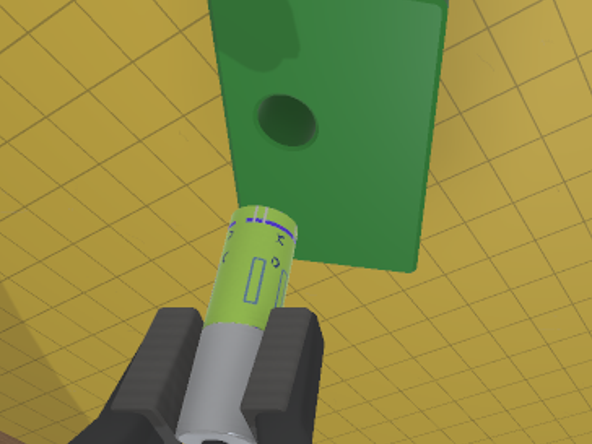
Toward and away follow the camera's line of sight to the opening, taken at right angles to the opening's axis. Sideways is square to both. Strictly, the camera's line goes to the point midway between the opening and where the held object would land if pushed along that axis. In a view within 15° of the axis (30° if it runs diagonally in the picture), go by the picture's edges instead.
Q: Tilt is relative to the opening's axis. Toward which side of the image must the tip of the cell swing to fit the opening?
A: Right
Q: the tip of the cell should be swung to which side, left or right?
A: right
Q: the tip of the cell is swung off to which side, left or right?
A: left
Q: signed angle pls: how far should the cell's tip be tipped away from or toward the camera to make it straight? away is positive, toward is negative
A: +13.6°
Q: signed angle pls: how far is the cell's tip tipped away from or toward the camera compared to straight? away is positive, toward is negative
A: -13.6°
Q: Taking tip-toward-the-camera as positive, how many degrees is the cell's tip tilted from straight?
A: 13.6 degrees
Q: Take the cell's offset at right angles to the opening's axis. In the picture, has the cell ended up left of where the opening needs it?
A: No
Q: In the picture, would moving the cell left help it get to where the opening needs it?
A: Yes
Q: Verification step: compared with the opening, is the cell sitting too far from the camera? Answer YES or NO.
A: NO
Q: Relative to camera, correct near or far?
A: Far
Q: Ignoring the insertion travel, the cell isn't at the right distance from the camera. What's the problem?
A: It's too close to the camera.
